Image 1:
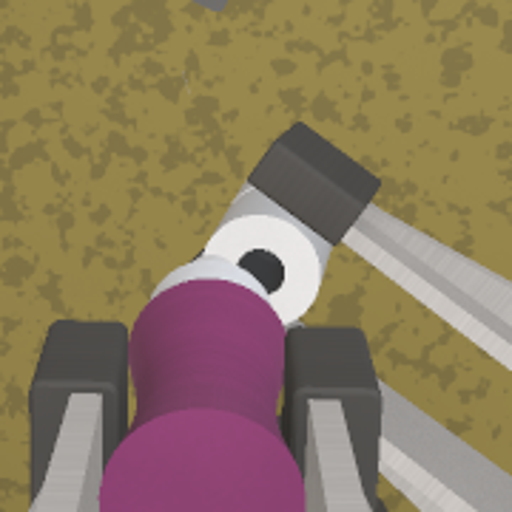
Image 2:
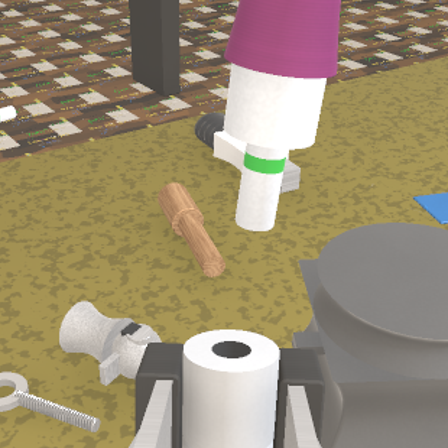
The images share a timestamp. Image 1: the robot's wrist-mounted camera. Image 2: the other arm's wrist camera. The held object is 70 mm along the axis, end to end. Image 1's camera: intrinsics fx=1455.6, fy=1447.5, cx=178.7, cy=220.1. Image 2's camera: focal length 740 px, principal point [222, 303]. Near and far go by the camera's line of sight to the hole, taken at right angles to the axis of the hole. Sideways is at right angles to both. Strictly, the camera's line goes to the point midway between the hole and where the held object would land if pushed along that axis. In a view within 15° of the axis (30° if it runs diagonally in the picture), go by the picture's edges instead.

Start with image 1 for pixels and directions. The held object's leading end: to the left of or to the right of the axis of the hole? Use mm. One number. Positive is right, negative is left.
-6.1
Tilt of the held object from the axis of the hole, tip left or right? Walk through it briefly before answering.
Tip at [211, 279]
50 mm back along its center line: [205, 419]
If it were straight, that would be at [133, 421]
The difference has a component of 63.5 px right
At about 9.15 px/mm, that's 63.5 / 9.15 = 6.9 mm
Its rear end leans asin(6.9 / 50) = 8° that way, so its tip points left
Final answer: left
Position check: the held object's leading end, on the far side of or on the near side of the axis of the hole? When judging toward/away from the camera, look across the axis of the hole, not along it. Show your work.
Image 1: tip at [211, 279], hole at [260, 272]
Image 2: tip at [254, 223], hole at [231, 349]
Let g be the gap along the axis, d the offset away from image 1's camera, and s the offset to the right in image 1
s ≈ -6.1 mm
In image 1 it looks 3.7 mm out along the axis: 0.34 g + 0.94 d + 0.04 s = 3.7
In image 2 it looks 24.5 mm out along the axis: 0.9 g - 0.07 d - 0.43 s = 24.5
Solving: g = 24.0 mm, d = -4.5 mm
Final answer: near side
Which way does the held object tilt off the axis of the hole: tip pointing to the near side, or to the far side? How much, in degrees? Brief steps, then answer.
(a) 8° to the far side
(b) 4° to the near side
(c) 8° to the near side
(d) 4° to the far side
Tip at [211, 279]
50 mm back along its center line: [205, 419]
If it were straight, that would be at [133, 421]
The difference has a component of 32.0 px to the near side
At about 8.21 px/mm, that's 32.0 / 8.21 = 3.9 mm
Its rear end leans asin(3.9 / 50) = 4° that way, so its tip points to the far side
Final answer: d
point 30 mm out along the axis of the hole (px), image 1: [230, 338]
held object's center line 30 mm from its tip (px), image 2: [280, 65]
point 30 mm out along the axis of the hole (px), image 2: [237, 201]
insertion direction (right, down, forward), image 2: [-0.03, 0.92, 0.38]
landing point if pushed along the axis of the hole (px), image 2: [248, 335]
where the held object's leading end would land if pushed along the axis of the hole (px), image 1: [237, 231]
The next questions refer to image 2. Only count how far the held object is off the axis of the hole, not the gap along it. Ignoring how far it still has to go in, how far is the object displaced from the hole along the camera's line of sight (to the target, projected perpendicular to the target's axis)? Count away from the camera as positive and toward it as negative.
+6.8 mm
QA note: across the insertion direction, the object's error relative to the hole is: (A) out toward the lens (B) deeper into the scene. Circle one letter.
B
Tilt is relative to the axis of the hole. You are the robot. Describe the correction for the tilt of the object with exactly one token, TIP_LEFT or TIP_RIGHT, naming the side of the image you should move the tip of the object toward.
TIP_RIGHT
